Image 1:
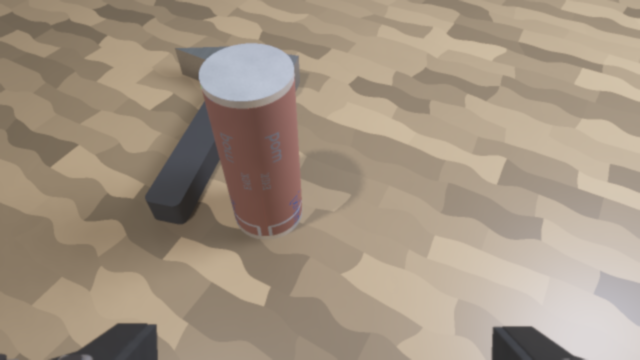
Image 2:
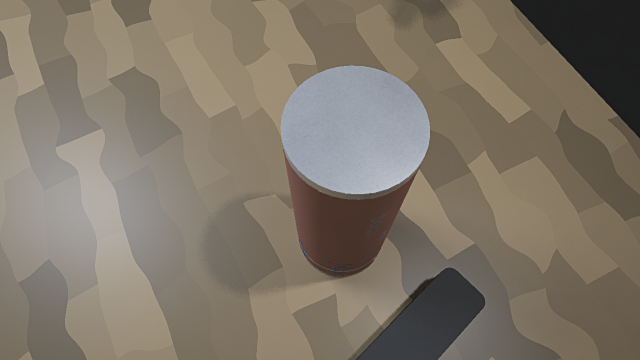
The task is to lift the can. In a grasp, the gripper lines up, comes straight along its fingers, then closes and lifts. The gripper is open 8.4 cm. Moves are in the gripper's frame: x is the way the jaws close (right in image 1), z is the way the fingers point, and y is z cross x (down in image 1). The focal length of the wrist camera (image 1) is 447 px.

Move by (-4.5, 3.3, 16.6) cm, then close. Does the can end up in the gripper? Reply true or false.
false

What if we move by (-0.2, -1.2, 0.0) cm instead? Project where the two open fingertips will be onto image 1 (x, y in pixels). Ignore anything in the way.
(147, 299) and (483, 301)

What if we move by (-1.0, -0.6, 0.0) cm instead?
(119, 321) and (453, 323)
